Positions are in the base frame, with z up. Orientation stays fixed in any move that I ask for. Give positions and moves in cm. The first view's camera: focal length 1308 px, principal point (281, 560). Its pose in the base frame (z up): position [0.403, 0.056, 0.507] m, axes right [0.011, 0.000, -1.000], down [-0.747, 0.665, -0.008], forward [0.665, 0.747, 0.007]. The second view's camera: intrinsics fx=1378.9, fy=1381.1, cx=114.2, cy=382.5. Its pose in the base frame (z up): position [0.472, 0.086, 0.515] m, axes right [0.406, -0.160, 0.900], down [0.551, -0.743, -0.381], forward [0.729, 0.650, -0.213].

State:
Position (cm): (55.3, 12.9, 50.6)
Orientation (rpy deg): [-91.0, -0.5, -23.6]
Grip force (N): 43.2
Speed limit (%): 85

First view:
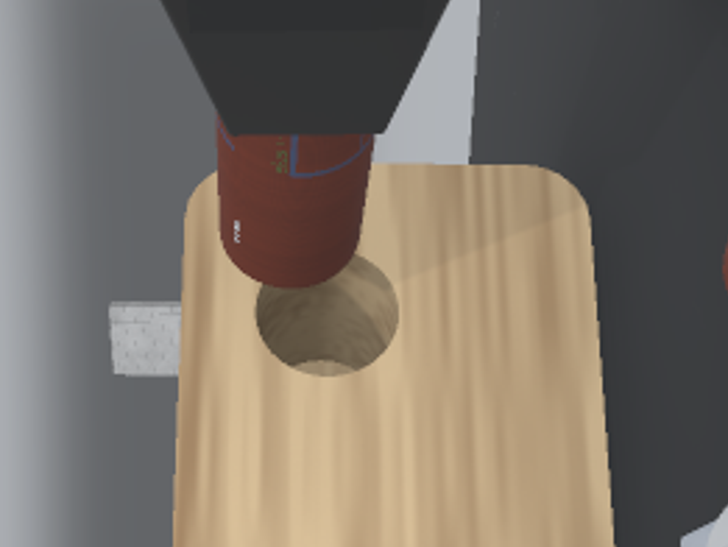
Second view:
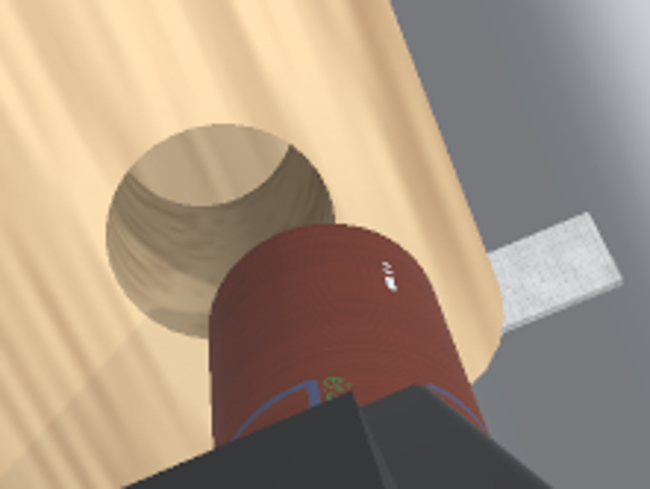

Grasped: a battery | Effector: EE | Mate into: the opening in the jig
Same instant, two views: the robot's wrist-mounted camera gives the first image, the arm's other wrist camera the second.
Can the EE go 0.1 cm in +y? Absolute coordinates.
(55.3, 13.0, 50.6)
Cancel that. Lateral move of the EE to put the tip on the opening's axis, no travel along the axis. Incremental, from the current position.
(-0.8, 0.3, -0.6)
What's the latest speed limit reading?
85%
